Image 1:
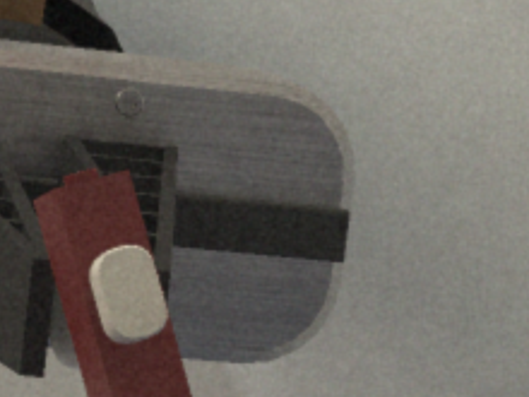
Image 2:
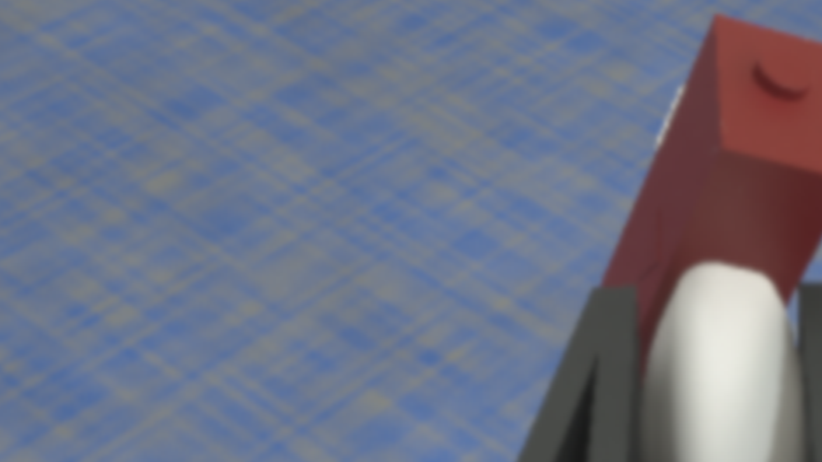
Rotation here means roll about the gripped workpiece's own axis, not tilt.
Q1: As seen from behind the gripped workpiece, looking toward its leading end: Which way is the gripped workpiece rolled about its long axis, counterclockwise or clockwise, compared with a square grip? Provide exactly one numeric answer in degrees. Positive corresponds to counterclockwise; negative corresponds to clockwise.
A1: -20.2

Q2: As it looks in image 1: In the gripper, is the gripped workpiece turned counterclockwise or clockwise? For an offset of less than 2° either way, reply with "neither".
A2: Counterclockwise

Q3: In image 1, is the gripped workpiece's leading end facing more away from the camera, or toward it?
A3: Toward

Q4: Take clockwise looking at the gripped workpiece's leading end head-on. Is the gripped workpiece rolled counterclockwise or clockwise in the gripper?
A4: Counterclockwise
